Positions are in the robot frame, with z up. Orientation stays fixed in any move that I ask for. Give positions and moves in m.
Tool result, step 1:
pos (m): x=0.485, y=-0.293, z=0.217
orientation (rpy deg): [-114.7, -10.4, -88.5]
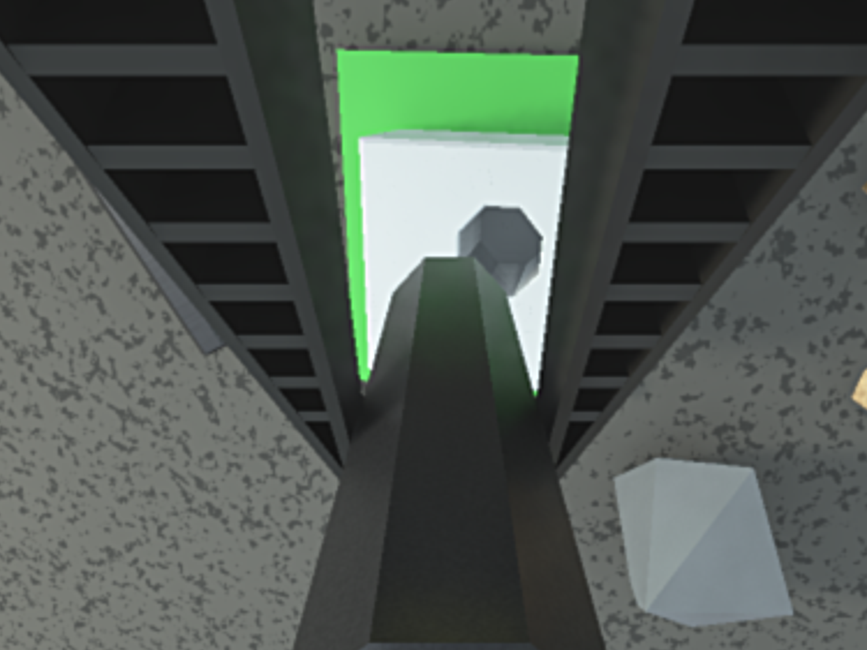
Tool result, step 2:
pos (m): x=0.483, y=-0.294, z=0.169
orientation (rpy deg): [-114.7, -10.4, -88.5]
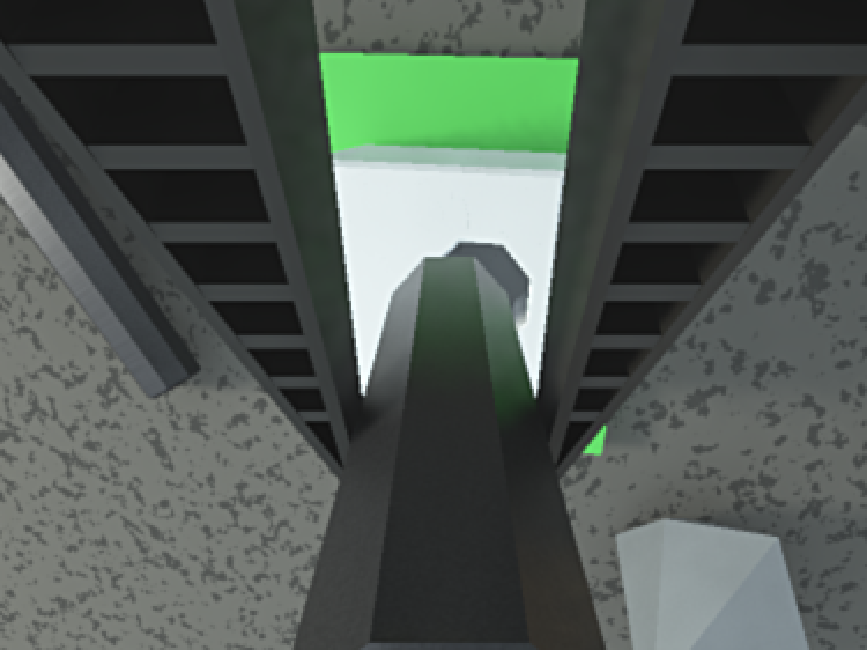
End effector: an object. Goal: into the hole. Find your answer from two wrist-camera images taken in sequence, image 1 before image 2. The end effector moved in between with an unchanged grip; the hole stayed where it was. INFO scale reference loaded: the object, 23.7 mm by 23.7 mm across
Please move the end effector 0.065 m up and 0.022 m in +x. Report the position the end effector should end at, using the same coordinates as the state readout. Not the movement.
x=0.505, y=-0.294, z=0.234
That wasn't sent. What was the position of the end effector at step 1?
x=0.485, y=-0.293, z=0.217
